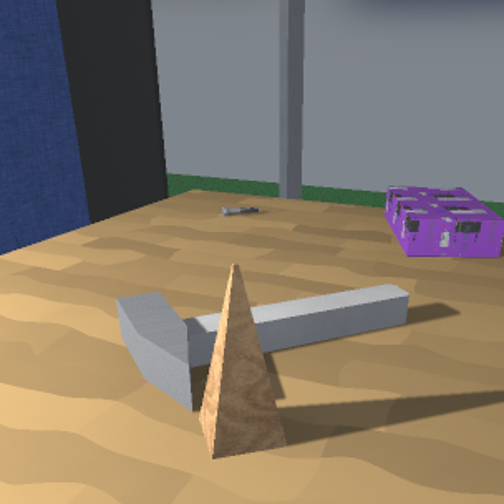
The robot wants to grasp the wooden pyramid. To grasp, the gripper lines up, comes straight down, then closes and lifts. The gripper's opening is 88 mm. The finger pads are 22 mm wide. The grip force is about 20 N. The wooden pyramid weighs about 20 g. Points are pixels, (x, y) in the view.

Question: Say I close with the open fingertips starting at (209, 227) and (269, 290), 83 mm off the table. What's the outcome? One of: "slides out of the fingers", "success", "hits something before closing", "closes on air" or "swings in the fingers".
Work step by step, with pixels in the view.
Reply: Way in: clear.
Between the pads: nothing. They close 3 mm short of it.
Answer: closes on air
